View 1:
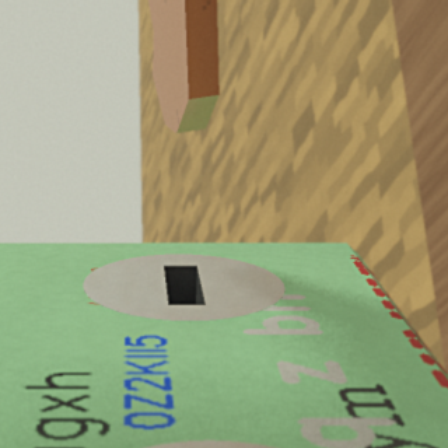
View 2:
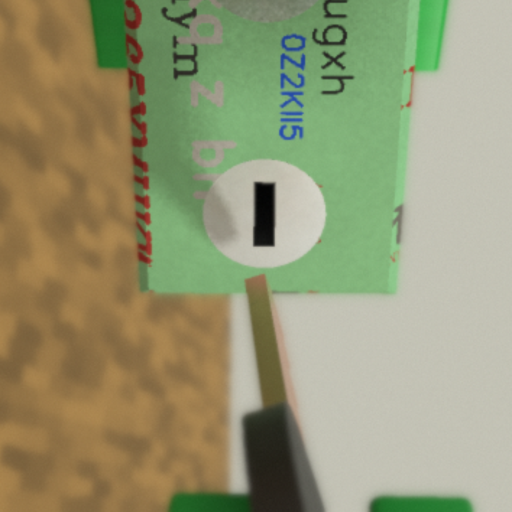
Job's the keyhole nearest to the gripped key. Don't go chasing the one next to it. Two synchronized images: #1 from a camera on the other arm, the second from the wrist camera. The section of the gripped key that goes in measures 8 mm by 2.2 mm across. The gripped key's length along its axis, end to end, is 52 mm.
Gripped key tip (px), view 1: (185, 126)
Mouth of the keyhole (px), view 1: (183, 284)
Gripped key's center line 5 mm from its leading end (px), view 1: (182, 54)
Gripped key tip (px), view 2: (263, 296)
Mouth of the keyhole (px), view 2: (264, 214)
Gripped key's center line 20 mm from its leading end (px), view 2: (280, 398)
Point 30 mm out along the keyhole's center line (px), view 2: (266, 376)
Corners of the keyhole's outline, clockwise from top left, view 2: (253, 181), (275, 181), (274, 246), (253, 246)
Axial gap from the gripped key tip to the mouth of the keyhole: 10 mm
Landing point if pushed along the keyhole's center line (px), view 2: (262, 249)
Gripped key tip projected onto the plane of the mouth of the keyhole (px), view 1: (182, 264)

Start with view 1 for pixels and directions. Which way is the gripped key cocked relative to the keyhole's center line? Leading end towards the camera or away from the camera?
Away

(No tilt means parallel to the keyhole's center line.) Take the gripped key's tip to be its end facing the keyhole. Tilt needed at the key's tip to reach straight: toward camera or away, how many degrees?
Toward, 6.4°

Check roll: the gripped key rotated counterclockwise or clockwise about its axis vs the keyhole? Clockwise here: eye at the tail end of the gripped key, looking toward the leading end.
Counterclockwise

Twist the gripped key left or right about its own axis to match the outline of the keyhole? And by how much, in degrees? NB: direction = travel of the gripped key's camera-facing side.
16.4 degrees left

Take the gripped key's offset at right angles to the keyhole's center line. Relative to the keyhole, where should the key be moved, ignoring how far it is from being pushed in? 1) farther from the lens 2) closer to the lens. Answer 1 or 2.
2

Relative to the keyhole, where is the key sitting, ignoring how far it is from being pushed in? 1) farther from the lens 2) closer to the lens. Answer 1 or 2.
1

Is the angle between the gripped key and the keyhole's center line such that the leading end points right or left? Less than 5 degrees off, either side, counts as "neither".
neither
